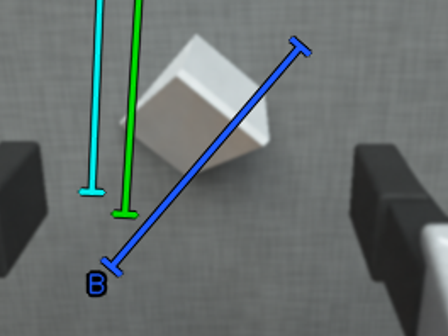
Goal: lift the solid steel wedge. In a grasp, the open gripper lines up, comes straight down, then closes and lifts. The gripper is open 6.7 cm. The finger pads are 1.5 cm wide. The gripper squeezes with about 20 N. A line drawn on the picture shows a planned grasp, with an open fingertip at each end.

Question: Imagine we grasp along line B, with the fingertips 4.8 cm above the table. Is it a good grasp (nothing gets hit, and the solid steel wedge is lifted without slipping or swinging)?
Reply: No.
